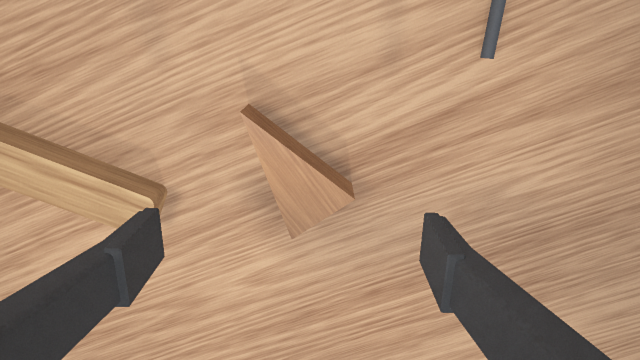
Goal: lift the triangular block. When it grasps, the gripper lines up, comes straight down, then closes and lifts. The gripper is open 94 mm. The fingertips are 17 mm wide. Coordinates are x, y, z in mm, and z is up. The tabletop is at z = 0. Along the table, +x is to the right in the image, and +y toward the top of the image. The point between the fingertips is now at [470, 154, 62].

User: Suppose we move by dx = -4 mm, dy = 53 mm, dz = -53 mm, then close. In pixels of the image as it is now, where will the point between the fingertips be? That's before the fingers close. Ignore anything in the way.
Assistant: [287, 72]

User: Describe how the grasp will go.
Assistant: The fingers miss it, and close on air.

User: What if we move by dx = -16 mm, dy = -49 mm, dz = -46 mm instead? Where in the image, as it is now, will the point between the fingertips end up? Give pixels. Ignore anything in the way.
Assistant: [268, 280]
